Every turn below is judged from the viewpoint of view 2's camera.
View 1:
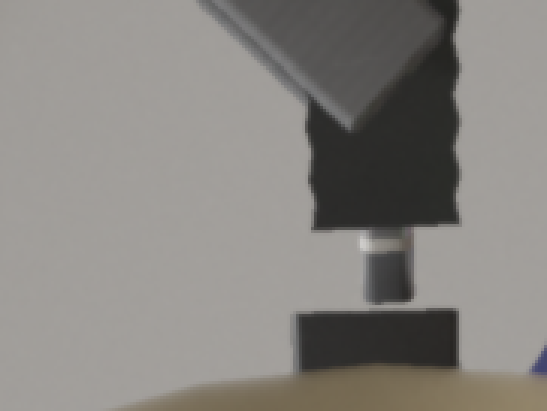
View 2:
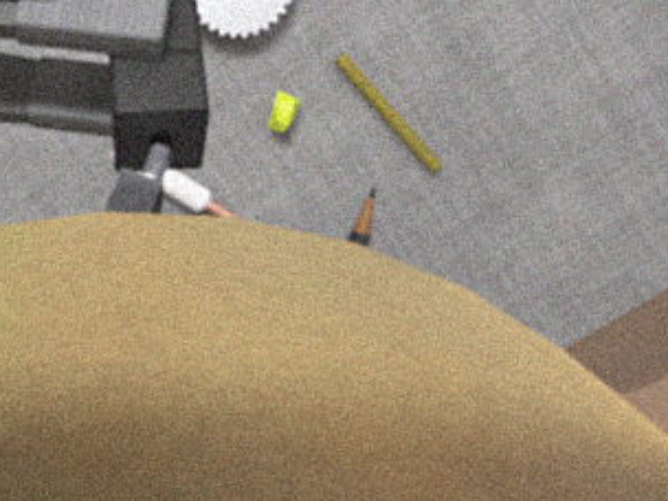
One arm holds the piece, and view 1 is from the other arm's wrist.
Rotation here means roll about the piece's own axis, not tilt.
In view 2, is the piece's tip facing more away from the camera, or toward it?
away
